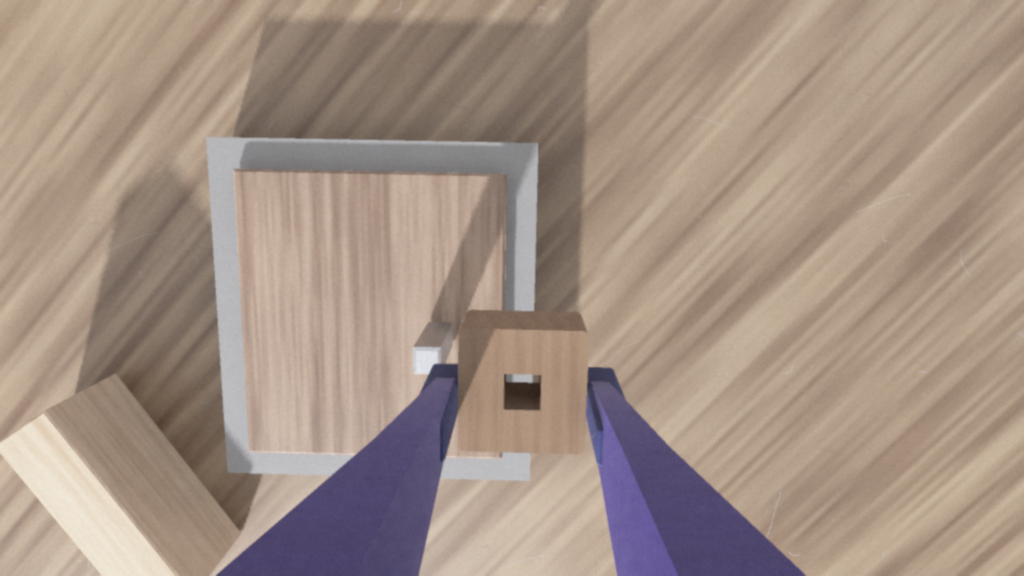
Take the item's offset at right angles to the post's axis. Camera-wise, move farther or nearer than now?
Farther
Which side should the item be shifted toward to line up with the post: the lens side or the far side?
the far side
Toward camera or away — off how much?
8 mm toward the camera.
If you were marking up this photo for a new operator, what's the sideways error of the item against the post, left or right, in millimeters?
Right, 23 mm
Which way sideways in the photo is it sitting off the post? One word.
right
